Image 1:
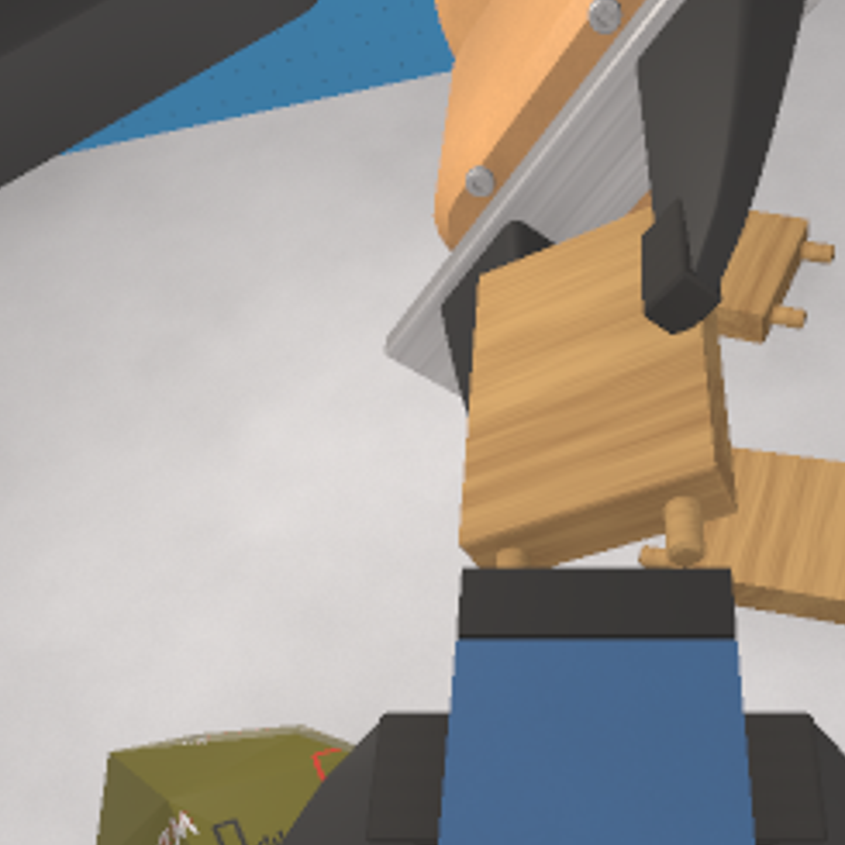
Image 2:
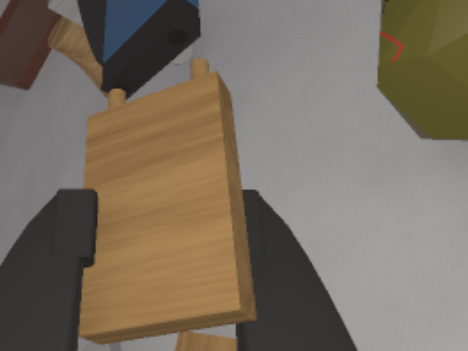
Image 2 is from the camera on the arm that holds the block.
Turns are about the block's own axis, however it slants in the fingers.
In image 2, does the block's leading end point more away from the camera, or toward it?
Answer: away
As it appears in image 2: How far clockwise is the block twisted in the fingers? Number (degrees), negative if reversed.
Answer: -28
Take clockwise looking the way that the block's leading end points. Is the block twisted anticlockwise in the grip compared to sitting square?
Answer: yes
